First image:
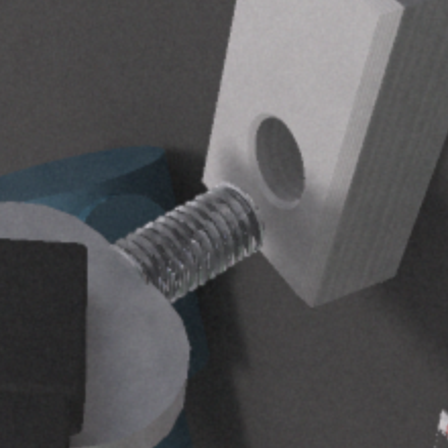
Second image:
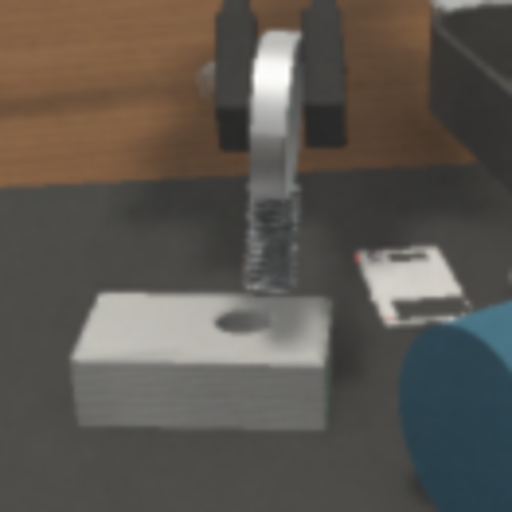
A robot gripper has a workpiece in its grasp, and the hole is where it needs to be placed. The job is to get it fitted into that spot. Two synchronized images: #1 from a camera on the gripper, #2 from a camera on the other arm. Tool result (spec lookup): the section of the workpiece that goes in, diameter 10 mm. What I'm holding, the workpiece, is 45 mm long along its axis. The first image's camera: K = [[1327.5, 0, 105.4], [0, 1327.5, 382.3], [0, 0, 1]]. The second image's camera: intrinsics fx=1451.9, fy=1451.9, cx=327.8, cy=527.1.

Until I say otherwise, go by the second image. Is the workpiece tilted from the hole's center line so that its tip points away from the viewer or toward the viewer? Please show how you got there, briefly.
If it were straight, the workpiece would be seen about 65° from end-on
It's seen about 74° from end-on
Its rear end leans 74 - 65 = 9° away from the viewer, so its tip points toward the viewer
Answer: Toward

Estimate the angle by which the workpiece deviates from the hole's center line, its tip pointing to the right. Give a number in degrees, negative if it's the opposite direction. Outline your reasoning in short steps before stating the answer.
Tip at (269, 285)
30 mm back along its center line: (277, 123)
If it were straight, that would be at (264, 129)
The difference has a component of 13.9 px to the right
At about 5.59 px/mm, that's 13.9 / 5.59 = 2.5 mm
Its rear end leans asin(2.5 / 30) = 5° that way, so its tip points to the left
Answer: -5

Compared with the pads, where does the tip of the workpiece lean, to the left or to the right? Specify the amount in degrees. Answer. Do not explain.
6° left

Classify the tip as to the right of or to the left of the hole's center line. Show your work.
Tip at (269, 285), hole at (243, 319)
Gap along the axis ≈ 5.9 mm
Pushed straight in, it lands at (270, 313)
Its miss has a component of 27.1 px to the right
Scale that way ≈ 5.24 px/mm
Offset = 27.1 / 5.24 = 5.2 mm
Answer: Right

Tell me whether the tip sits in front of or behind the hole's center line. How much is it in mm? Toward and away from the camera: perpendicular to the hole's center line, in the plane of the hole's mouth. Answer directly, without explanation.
2.0 mm behind

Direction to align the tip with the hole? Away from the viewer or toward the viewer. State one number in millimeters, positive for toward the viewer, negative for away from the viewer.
2.0
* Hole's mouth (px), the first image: (275, 161)
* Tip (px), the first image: (240, 216)
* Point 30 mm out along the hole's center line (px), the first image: (65, 231)
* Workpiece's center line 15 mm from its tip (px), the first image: (148, 269)
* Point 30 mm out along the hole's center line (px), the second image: (236, 166)
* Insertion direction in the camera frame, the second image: [0.01, 0.83, 0.56]
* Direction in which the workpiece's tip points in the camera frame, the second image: [-0.07, 0.90, 0.43]
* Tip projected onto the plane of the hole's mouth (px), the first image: (279, 203)
